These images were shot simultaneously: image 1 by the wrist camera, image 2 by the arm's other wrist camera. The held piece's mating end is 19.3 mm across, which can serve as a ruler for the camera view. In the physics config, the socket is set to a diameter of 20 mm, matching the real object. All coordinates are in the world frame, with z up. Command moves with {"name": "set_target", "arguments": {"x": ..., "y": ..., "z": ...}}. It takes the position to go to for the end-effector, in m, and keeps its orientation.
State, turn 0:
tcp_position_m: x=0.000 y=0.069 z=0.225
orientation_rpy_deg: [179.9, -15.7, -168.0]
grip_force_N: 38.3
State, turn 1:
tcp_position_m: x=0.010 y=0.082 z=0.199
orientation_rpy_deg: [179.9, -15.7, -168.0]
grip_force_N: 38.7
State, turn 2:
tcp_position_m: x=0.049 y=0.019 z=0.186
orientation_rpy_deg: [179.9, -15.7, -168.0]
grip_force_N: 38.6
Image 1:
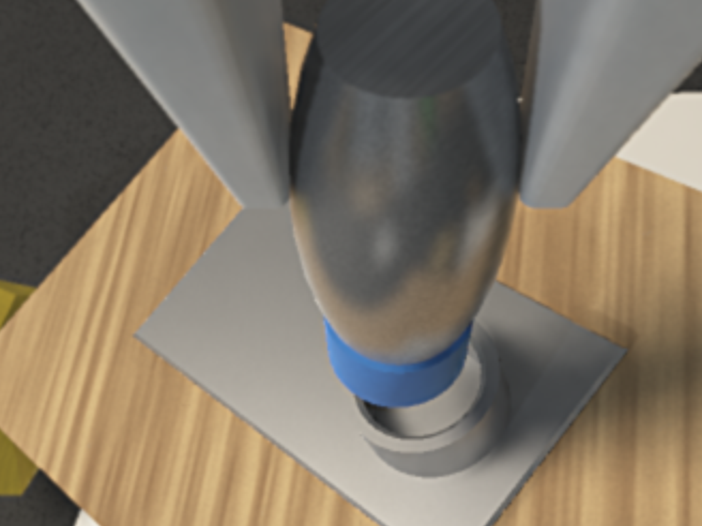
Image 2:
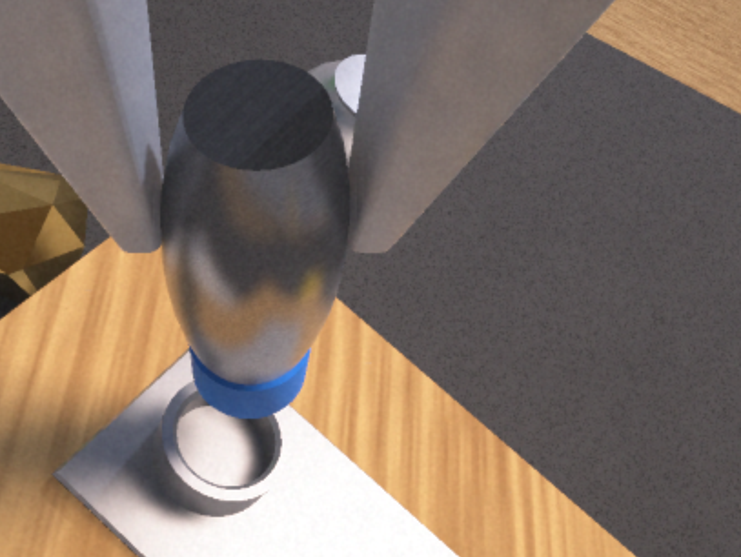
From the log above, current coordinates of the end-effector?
x=0.049 y=0.019 z=0.186
